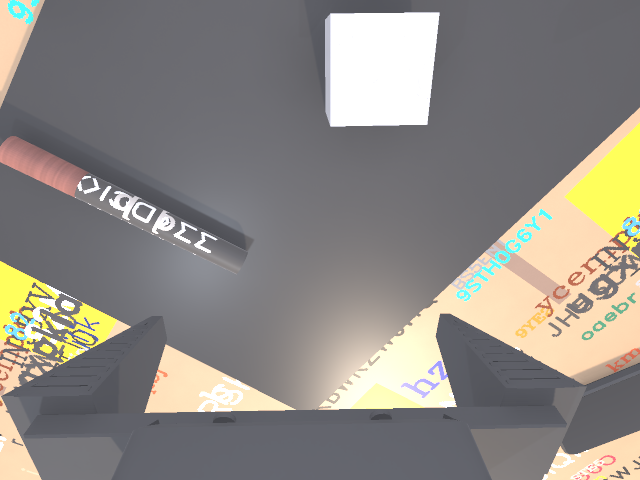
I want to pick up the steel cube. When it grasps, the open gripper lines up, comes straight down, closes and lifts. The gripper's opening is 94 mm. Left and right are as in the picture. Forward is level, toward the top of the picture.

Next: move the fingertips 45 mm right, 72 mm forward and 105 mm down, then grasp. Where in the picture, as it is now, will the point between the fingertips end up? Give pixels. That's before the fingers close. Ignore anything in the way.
(389, 78)

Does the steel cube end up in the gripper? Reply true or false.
true
